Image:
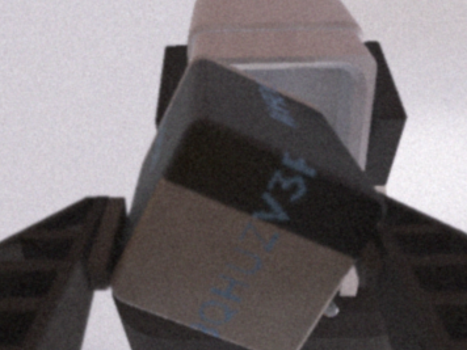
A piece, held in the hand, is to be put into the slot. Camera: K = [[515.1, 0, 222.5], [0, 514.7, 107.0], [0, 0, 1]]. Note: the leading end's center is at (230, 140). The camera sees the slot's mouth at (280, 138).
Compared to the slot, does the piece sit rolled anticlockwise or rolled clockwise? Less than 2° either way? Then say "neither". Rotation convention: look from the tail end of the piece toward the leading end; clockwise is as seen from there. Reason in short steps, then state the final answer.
Across its leading end, its midline runs from (168, 113) to (289, 166)
Matched to the slot, that would run from (162, 143) to (297, 138)
So it's rolled about 28° clockwise
Answer: Clockwise
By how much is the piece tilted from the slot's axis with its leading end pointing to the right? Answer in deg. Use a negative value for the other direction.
-4
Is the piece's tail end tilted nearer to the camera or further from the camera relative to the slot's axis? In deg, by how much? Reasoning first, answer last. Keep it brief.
If it were straight, the piece would be seen about 31° from end-on
It's seen about 22° from end-on
Its tail end leans 31 - 22 = 9° nearer to the camera, so its leading end points further from the camera
Answer: Nearer, 9°
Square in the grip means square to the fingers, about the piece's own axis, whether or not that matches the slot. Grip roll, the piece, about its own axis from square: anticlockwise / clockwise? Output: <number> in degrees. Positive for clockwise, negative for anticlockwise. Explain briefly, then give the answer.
Across its leading end, its midline runs from (168, 113) to (289, 166)
Square in the fingers, that would run from (162, 143) to (297, 138)
So it's rolled about 27° clockwise
Answer: 27
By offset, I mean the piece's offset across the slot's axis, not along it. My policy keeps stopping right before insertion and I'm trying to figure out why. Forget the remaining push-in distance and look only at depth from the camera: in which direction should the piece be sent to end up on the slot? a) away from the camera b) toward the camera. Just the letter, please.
a
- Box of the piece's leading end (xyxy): [141, 52, 321, 219]
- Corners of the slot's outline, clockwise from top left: (207, 74), (358, 71), (345, 194), (212, 197)
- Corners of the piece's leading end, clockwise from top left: (197, 52), (321, 110), (259, 219), (141, 170)
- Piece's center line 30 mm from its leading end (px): (242, 224)
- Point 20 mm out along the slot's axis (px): (292, 199)
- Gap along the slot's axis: 6.6 mm
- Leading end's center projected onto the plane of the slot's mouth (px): (229, 123)
